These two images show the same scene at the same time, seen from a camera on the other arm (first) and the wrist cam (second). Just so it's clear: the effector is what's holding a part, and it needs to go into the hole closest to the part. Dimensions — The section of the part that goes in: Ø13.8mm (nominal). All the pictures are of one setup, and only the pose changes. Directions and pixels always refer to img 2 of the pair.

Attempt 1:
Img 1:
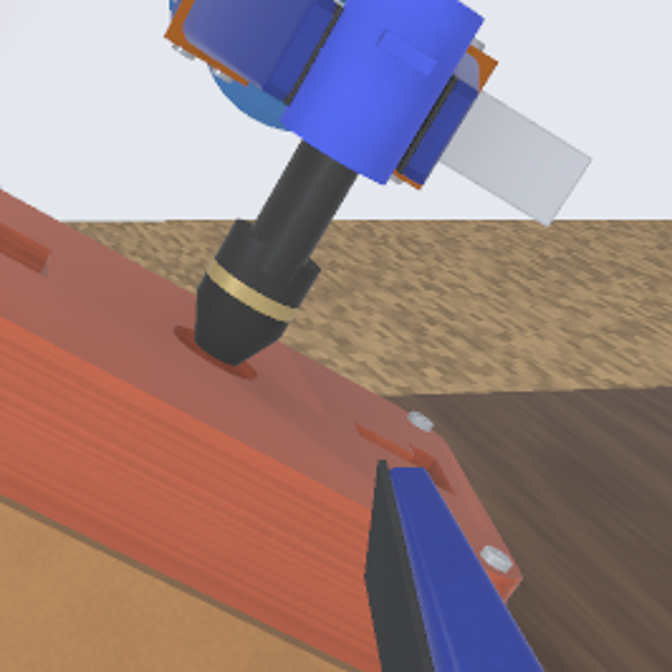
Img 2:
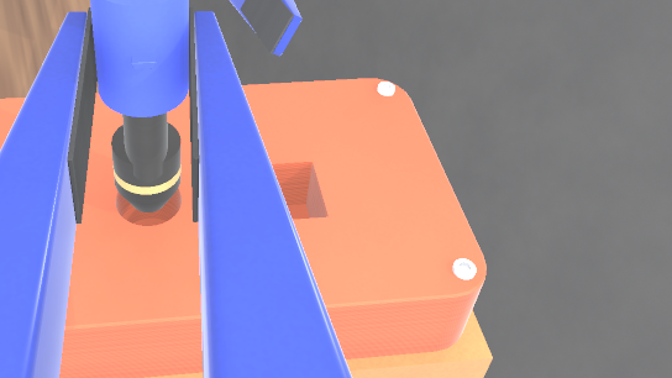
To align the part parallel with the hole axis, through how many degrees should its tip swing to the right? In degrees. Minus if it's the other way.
0
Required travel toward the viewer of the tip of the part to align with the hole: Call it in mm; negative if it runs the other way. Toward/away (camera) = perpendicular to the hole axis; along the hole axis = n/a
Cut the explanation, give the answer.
0.0
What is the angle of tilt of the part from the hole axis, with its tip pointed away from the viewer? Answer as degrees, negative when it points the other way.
0

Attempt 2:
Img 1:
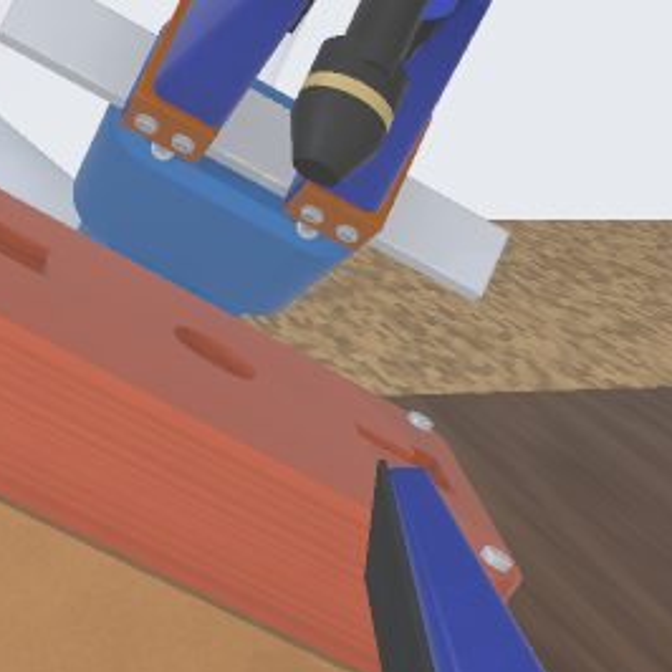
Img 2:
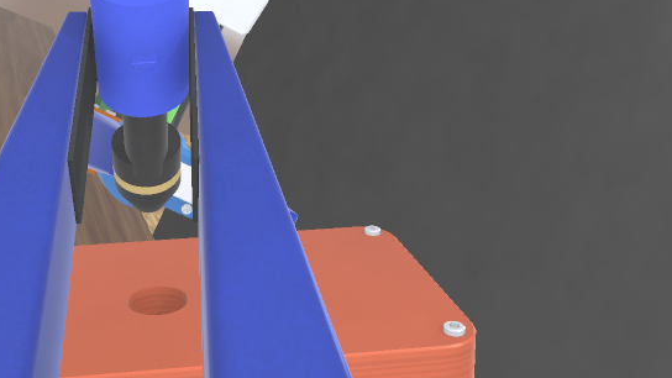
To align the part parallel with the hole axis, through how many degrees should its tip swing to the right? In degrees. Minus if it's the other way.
0
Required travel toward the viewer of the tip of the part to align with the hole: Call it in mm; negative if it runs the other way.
-8.9
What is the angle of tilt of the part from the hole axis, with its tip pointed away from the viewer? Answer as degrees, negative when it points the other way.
29

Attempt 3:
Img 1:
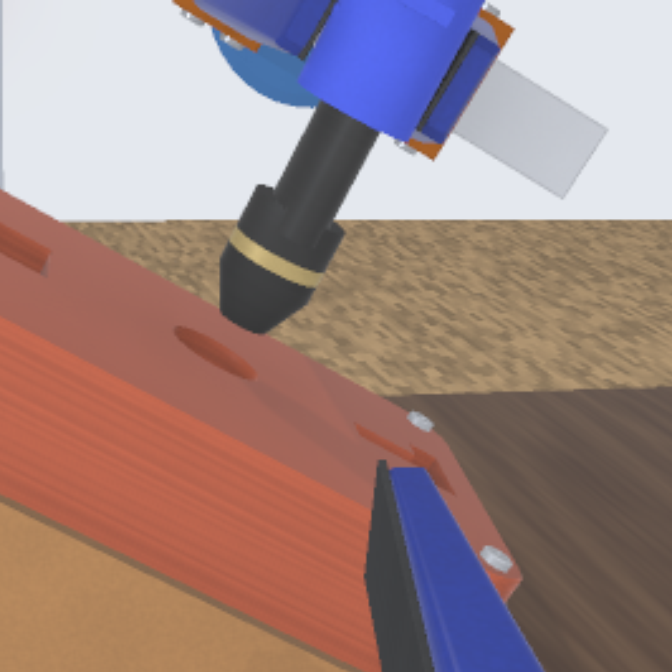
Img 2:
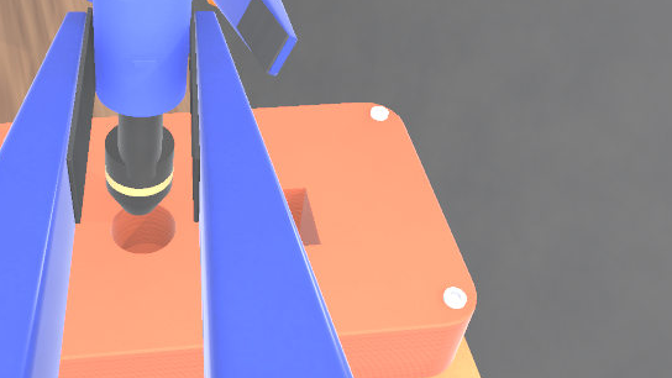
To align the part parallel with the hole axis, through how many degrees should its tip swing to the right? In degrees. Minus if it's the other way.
3
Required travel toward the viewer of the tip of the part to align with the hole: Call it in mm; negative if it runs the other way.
1.7
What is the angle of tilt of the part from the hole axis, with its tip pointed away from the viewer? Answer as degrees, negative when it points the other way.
-1
